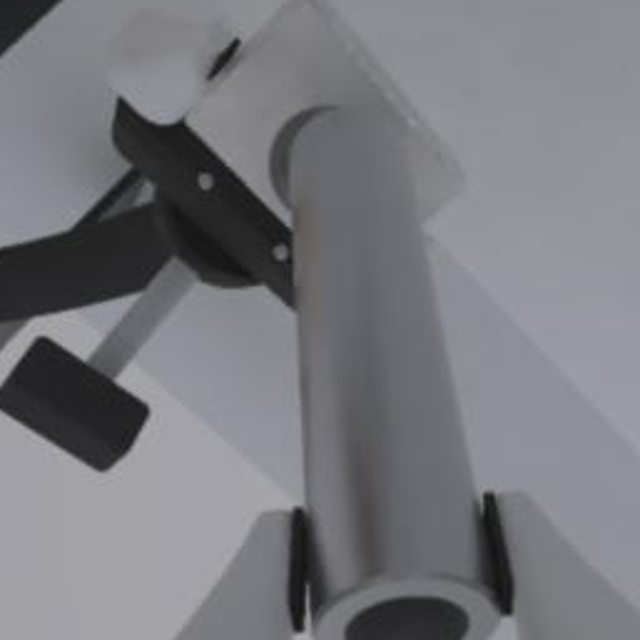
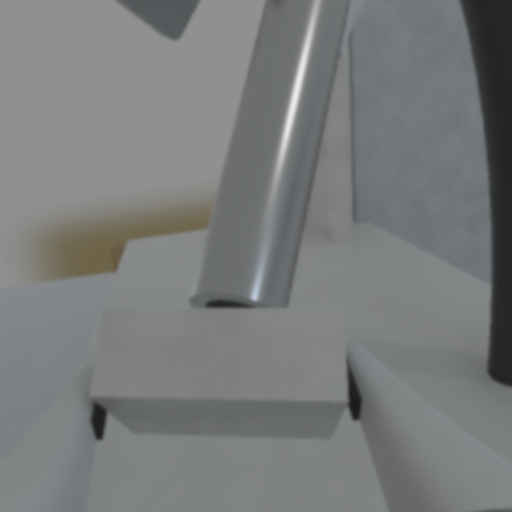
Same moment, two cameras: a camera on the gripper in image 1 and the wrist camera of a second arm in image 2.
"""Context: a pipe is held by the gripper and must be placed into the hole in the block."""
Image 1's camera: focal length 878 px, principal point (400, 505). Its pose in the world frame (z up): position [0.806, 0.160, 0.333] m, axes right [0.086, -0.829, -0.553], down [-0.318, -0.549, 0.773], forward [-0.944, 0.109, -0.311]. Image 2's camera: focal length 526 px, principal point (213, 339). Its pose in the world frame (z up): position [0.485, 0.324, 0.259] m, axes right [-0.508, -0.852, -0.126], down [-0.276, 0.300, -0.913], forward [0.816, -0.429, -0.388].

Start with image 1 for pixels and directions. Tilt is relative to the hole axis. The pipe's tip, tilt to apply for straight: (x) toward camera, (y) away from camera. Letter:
y
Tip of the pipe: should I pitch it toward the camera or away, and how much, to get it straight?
Away, 12°
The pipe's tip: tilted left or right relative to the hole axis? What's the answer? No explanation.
Left
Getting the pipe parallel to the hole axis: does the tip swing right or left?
Right
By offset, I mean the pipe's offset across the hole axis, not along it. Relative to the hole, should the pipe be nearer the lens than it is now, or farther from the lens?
Farther
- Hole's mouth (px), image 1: (329, 169)
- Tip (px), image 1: (349, 165)
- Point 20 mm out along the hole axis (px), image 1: (328, 196)
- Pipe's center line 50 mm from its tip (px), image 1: (364, 285)
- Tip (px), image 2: (236, 312)
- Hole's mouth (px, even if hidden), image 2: (233, 335)
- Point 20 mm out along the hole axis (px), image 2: (235, 275)
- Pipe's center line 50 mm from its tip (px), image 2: (268, 174)
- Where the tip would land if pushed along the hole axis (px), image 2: (235, 344)
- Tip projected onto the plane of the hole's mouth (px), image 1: (348, 151)
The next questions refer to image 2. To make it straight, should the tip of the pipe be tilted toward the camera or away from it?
The tip should be tilted 7° toward the camera.
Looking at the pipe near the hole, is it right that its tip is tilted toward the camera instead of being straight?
No
